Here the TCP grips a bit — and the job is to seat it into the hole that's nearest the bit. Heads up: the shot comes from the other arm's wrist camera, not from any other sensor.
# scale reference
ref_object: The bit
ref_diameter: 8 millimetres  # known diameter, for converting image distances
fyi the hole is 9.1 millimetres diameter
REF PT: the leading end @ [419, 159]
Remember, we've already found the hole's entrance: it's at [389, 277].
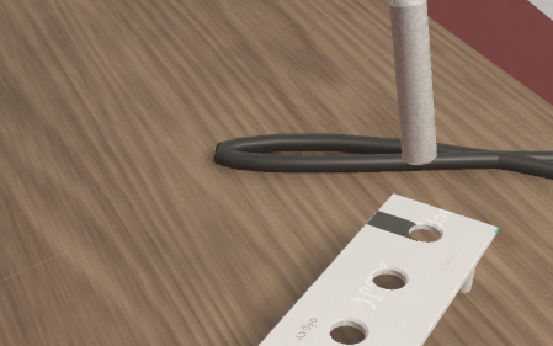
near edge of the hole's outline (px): [387, 287]
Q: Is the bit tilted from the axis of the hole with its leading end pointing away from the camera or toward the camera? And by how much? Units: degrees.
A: toward, 6.2°
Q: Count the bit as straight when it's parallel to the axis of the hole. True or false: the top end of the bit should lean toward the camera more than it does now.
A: True
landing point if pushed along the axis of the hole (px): [400, 290]
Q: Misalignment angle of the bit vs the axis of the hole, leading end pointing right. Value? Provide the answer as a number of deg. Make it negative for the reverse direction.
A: 11.7
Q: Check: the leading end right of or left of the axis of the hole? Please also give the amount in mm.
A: right, 3 mm
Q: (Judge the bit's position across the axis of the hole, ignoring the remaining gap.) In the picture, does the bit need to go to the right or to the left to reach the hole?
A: It needs to go to the left.
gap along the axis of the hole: 39 mm
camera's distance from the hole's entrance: 25.1 cm
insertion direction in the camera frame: [-0.07, 0.79, 0.60]
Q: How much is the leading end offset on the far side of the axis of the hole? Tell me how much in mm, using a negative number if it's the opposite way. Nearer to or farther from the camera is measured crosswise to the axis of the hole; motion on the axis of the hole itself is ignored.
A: -5
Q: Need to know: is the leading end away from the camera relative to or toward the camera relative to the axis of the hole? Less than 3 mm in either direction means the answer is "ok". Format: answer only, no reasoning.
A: toward
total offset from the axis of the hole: 6 mm
